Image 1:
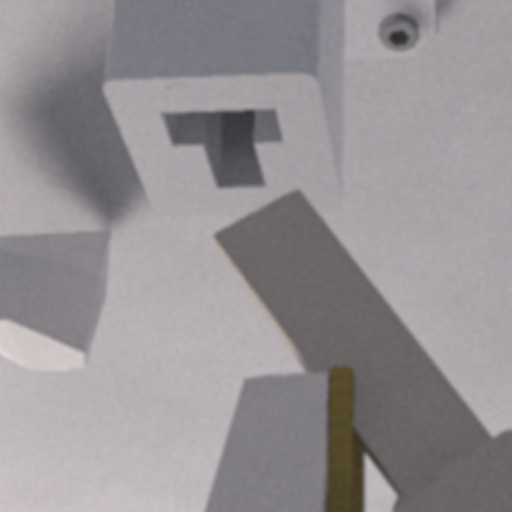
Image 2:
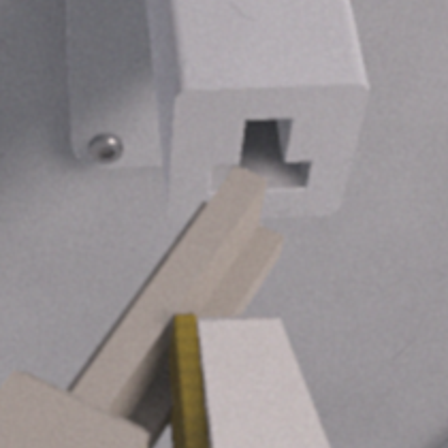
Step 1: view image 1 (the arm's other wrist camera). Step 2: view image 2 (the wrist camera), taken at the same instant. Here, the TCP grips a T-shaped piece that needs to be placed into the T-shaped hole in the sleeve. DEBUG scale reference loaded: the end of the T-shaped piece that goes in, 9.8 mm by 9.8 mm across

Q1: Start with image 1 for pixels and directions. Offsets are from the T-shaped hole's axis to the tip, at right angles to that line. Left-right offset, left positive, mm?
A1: -3 mm
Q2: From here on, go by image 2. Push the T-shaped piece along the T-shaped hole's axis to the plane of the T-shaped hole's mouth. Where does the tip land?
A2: [239, 140]
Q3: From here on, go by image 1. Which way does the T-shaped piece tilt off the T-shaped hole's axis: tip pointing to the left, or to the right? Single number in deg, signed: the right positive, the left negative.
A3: -33
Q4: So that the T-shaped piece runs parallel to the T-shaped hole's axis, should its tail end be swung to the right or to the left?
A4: left
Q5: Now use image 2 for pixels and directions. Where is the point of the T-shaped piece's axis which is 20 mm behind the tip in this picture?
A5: [157, 331]
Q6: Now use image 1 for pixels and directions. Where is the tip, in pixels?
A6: [261, 236]
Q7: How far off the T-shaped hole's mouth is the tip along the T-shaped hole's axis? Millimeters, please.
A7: 9 mm
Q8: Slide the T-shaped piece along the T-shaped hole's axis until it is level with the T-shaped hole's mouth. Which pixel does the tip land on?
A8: [264, 167]
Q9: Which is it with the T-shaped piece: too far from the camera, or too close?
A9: Too far from the camera, 2 mm.
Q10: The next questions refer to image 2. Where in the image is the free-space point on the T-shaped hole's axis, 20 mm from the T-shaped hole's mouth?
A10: [284, 301]
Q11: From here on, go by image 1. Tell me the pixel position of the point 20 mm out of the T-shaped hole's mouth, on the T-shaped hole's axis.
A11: [221, 315]
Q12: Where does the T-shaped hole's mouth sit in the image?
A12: [231, 150]
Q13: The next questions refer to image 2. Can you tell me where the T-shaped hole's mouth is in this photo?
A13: [262, 156]
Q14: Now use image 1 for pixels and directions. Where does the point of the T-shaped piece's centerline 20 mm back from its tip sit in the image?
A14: [369, 380]
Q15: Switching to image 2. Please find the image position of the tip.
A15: [248, 202]
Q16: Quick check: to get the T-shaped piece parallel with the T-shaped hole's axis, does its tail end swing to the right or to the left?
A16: right
